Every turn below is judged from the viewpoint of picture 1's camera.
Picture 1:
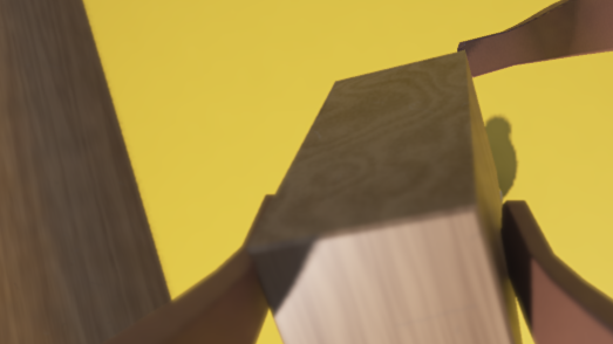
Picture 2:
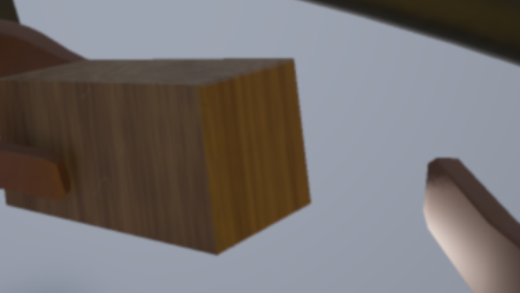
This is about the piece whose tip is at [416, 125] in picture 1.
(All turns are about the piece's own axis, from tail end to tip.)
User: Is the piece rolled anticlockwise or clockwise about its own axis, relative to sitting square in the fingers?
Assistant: anticlockwise
